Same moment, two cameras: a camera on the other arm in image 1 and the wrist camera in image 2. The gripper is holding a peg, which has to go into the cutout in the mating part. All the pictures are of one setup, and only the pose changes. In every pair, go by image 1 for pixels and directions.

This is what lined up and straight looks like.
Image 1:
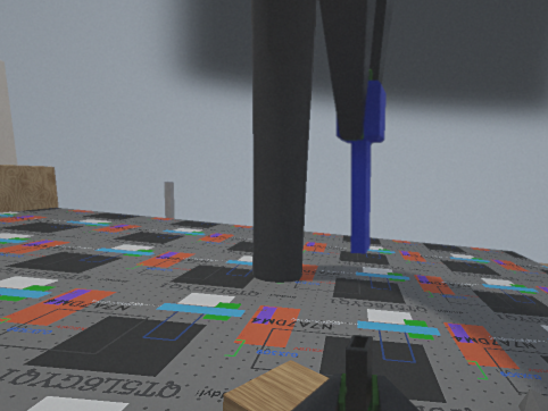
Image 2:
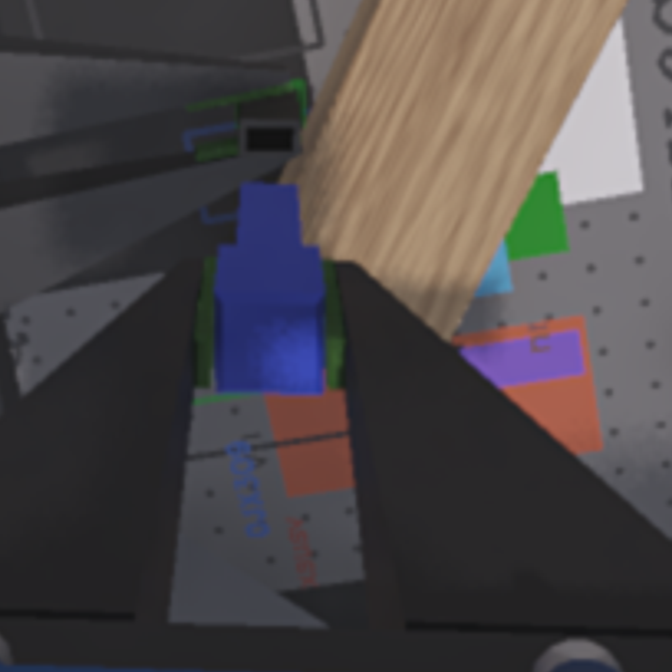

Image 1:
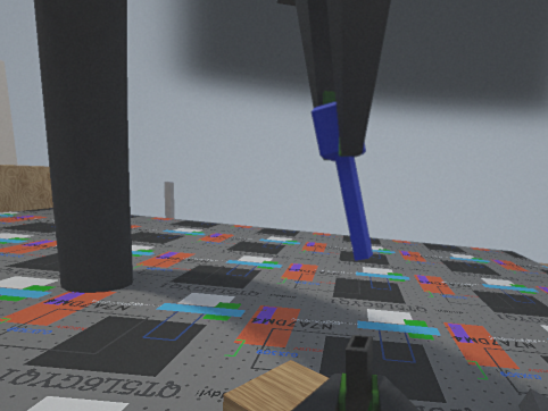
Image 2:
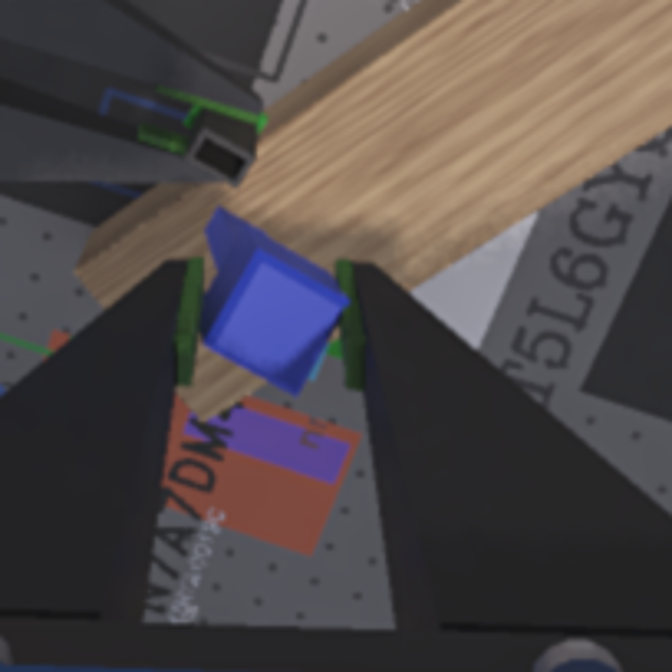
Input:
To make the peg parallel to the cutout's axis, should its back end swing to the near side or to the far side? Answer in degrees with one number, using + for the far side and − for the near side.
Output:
-4.1

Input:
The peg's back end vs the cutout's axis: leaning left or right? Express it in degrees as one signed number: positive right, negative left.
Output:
-11.6

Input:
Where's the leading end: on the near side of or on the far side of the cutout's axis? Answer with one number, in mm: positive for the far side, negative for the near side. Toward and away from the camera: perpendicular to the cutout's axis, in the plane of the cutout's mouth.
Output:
4.4

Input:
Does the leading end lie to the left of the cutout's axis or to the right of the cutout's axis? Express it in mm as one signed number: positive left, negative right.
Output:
-1.2

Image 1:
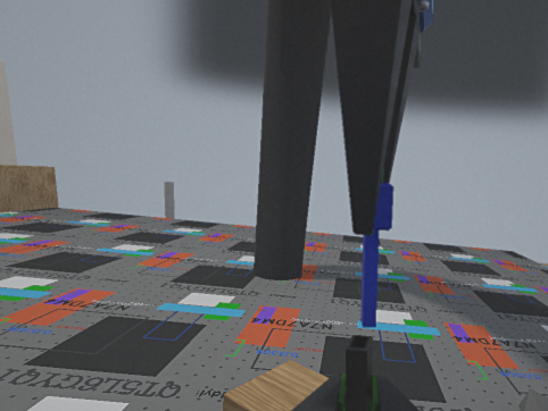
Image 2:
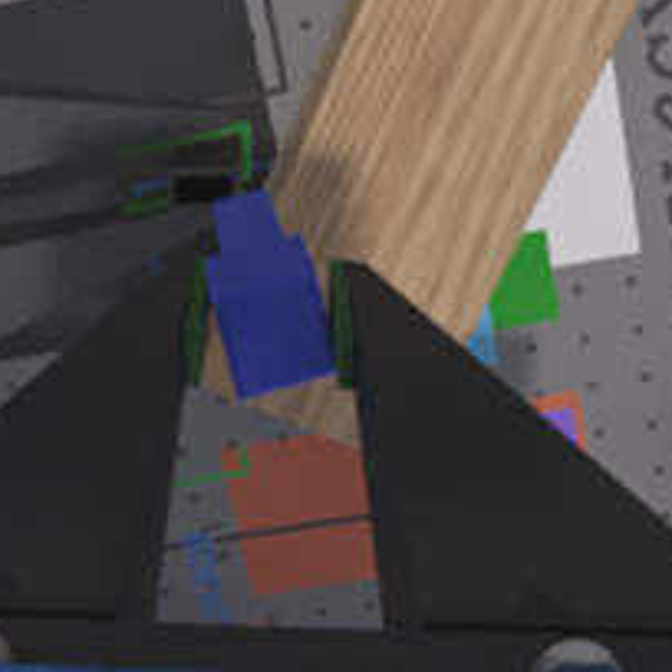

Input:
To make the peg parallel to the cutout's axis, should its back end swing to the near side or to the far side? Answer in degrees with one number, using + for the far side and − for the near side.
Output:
-6.0

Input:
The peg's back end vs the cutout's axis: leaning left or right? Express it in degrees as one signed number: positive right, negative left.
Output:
1.0

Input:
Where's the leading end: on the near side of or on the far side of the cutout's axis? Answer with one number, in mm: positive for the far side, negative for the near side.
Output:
6.4

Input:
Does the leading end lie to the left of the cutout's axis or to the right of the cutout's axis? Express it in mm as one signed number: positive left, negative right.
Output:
-2.9

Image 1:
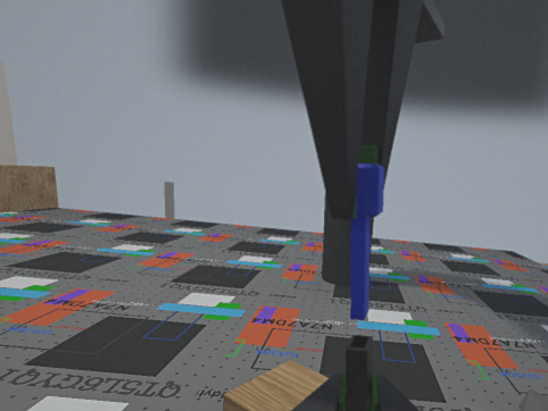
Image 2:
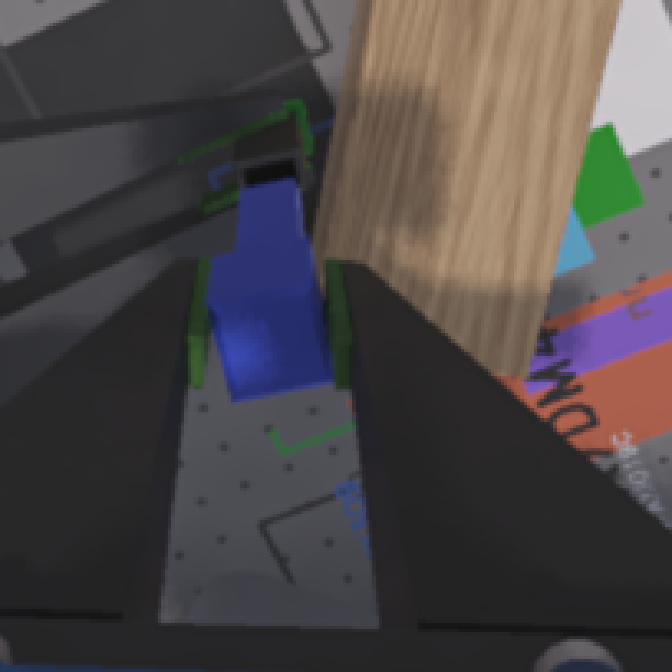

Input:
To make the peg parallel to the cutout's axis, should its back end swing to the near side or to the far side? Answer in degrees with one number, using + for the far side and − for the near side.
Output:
-0.1

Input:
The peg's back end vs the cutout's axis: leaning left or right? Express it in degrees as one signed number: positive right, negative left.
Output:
0.1

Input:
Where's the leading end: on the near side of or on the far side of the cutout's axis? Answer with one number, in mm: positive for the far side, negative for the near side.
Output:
0.0

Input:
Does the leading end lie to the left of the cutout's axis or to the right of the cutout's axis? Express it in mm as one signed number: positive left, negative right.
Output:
0.0
